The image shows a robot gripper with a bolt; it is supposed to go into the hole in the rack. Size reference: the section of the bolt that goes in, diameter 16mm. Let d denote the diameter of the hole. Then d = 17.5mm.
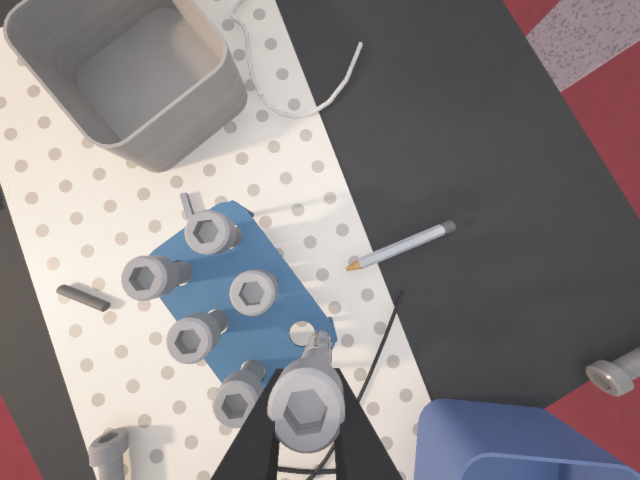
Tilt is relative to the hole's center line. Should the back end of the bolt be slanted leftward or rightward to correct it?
It should be slanted rightward.
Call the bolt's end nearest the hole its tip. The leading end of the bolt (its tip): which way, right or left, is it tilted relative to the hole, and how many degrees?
Right, 4.4°
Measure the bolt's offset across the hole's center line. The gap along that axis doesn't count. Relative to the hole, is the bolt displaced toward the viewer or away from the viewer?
Away from the viewer
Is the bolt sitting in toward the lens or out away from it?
out
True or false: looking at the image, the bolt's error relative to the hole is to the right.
True
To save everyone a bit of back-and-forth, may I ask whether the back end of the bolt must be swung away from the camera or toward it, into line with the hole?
Away
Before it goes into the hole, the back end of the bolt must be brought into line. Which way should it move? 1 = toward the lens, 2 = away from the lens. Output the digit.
2
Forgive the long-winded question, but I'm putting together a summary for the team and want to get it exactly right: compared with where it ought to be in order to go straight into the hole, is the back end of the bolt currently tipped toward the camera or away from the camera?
Toward
